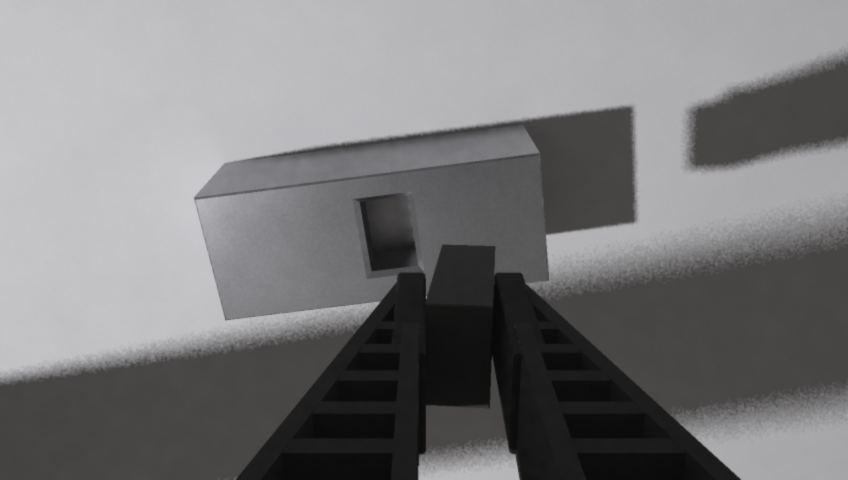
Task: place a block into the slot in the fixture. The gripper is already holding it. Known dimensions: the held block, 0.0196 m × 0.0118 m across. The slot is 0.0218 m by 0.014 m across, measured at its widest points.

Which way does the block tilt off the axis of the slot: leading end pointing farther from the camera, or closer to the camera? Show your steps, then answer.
Leading end at (467, 286)
30 mm back along its center line: (460, 339)
If it were straight, that would be at (478, 354)
The difference has a component of 14.8 px closer to the camera
At about 4.68 px/mm, that's 14.8 / 4.68 = 3.2 mm
Its tail end leans asin(3.2 / 30) = 6° that way, so its leading end points farther from the camera
Answer: farther

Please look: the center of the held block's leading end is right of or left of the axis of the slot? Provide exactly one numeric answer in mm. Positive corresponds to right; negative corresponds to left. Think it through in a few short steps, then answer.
Leading end at (467, 286), slot at (389, 236)
Gap along the axis ≈ 47.0 mm
Pushed straight in, it lands at (457, 216)
Its miss has a component of 68.5 px right
Scale that way ≈ 3.5 px/mm
Offset = 68.5 / 3.5 = 19.6 mm
Answer: 19.6

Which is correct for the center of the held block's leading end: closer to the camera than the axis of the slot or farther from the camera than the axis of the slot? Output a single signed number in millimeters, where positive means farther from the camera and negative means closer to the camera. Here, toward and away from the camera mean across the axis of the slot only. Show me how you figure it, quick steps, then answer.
Leading end at (467, 286), slot at (389, 236)
Gap along the axis ≈ 47.0 mm
Pushed straight in, it lands at (457, 216)
Its miss has a component of 18.1 px closer to the camera
Scale that way ≈ 3.28 px/mm
Offset = 18.1 / 3.28 = 5.5 mm
Answer: -5.5

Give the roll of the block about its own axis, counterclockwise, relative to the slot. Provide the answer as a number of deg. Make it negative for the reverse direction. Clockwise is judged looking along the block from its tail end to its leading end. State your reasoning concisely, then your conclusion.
Across its leading end, its midline runs from (441, 285) to (494, 287)
Matched to the slot, that would run from (442, 288) to (494, 284)
So it's rolled about 7° clockwise
Answer: -7
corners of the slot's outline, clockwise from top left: (359, 203), (408, 197), (418, 267), (371, 273)
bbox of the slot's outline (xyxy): [359, 197, 418, 273]
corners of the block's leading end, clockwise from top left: (442, 244), (495, 245), (492, 328), (441, 326)
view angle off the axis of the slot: 21°
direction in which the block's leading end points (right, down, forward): [0.10, -0.27, 0.96]
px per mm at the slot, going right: 3.5
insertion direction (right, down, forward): [-0.01, -0.37, 0.93]
